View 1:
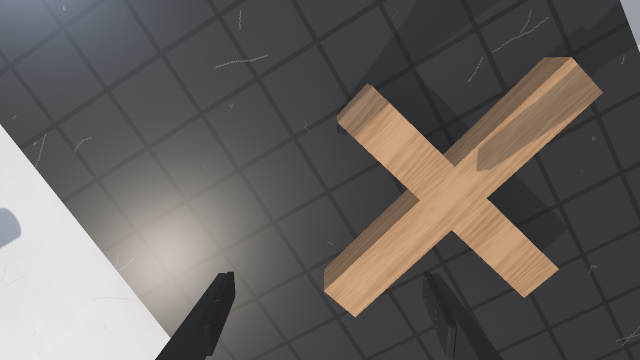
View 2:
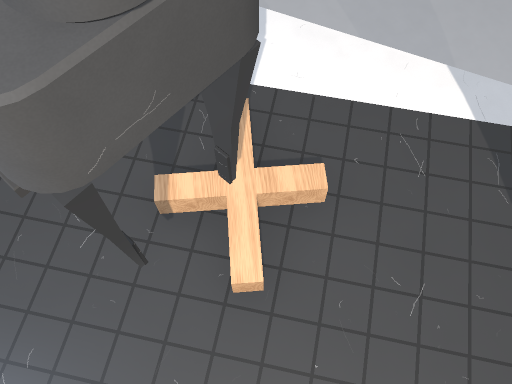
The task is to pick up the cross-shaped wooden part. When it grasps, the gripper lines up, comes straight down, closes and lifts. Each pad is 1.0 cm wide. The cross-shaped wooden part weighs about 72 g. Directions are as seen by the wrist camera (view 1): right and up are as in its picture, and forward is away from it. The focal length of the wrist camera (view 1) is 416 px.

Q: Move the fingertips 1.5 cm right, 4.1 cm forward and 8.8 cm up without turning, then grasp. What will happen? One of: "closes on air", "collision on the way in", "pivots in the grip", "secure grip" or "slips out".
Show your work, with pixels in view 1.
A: Open fingertips: (288, 62) and (434, 61)
Their height above the table: 1.2 cm
Way in: clear.
Between the pads: nothing. They close 0.5 cm to the side of it.
Answer: closes on air

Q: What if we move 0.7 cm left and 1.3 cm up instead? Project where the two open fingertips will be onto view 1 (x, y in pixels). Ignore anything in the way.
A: (214, 244) and (401, 244)

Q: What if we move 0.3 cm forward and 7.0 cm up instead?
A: (236, 82) and (420, 80)

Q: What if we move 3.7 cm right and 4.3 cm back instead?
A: (354, 329) and (626, 330)
